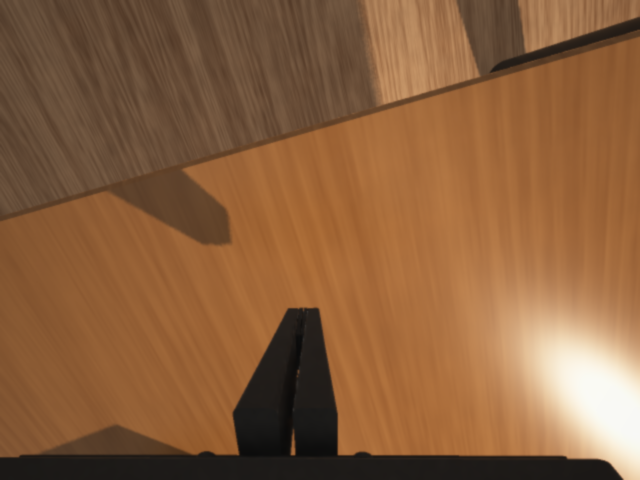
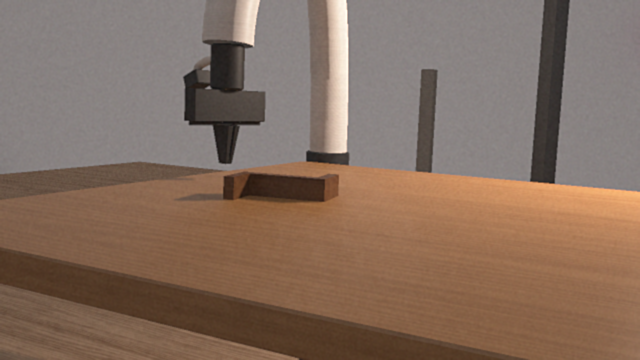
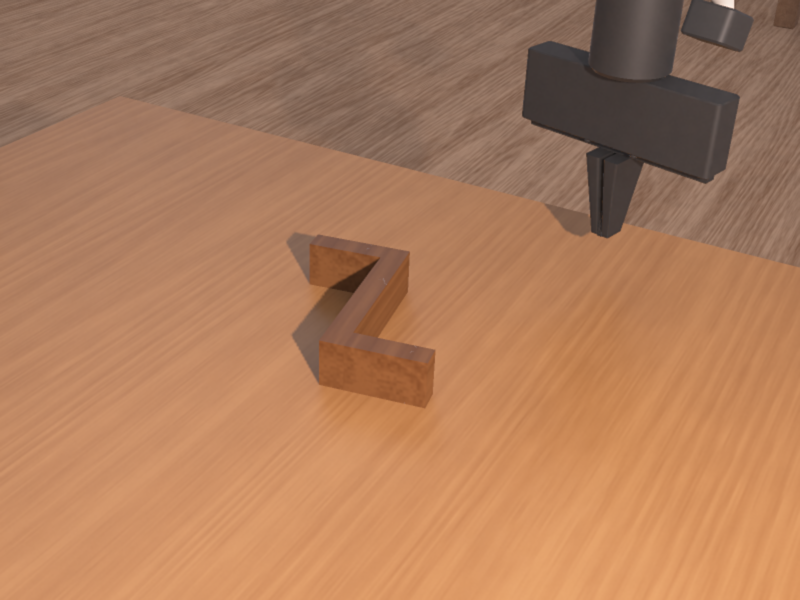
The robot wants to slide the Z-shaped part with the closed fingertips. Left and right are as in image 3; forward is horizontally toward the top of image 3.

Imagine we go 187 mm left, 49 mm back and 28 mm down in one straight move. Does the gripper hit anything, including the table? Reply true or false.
true
